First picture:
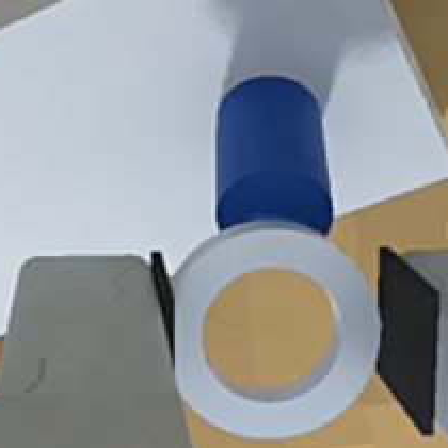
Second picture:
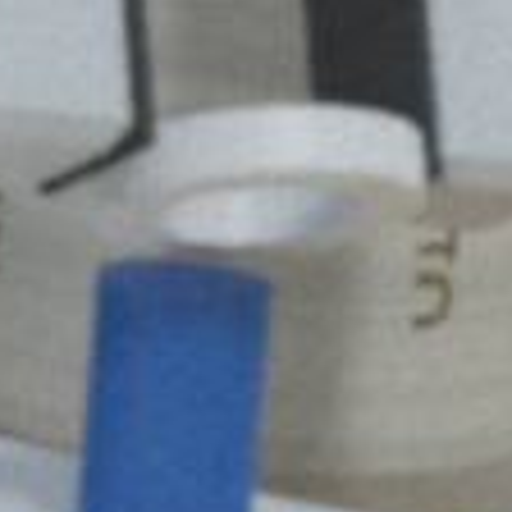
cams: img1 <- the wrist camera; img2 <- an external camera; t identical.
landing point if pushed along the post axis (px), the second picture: (253, 307)
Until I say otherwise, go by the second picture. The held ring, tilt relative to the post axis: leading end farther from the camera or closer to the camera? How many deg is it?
closer, 25.2°
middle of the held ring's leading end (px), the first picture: (265, 322)
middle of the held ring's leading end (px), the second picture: (261, 216)
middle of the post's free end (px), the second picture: (185, 277)
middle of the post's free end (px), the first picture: (274, 216)
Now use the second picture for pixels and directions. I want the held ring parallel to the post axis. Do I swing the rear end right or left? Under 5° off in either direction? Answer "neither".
right
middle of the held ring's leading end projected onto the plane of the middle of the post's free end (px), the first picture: (263, 283)
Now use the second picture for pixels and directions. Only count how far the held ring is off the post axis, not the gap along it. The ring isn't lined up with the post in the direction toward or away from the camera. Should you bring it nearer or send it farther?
Farther
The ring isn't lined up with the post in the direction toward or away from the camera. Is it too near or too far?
Too near
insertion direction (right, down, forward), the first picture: [0.08, -0.60, 0.80]
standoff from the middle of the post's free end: 6.3 mm
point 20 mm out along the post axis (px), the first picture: (283, 351)
